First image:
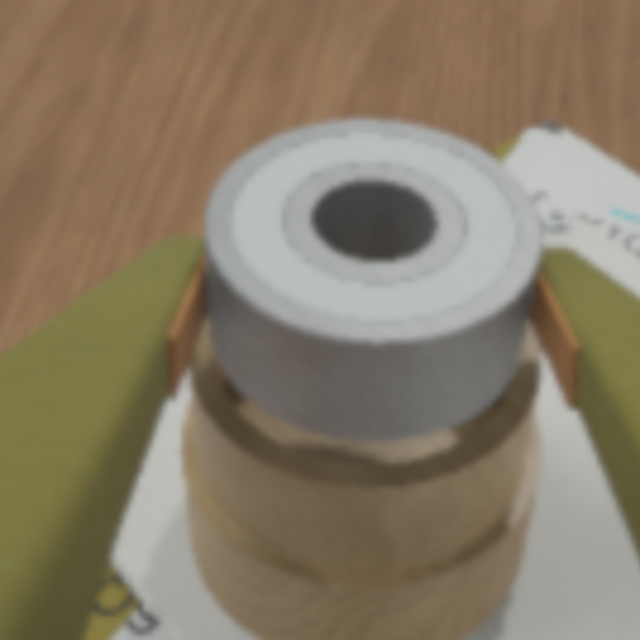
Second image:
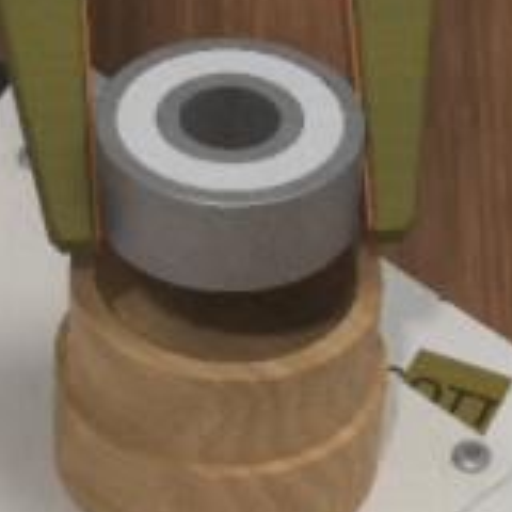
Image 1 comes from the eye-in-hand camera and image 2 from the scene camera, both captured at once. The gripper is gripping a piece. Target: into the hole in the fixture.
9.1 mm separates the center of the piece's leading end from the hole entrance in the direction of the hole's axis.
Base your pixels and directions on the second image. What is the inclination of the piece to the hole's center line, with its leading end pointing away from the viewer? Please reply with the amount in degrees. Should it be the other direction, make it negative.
-1
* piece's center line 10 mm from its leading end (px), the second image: (228, 149)
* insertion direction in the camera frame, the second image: [-0.02, 0.76, 0.65]
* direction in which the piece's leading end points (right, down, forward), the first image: [-0.05, 0.74, 0.67]
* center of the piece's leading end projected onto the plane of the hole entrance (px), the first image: (365, 370)
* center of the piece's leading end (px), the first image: (367, 318)
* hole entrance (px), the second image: (226, 272)
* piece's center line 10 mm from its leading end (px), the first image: (372, 257)
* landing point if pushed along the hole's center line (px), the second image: (223, 252)
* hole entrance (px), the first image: (365, 346)
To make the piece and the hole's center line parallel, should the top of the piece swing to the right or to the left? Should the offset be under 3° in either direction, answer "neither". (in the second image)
neither
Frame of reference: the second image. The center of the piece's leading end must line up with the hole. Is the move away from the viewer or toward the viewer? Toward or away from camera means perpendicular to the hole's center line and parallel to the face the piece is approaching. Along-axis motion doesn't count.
toward
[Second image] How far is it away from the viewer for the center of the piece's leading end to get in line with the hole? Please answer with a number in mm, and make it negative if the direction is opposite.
-4
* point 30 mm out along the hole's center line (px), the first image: (374, 157)
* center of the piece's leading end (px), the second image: (226, 204)
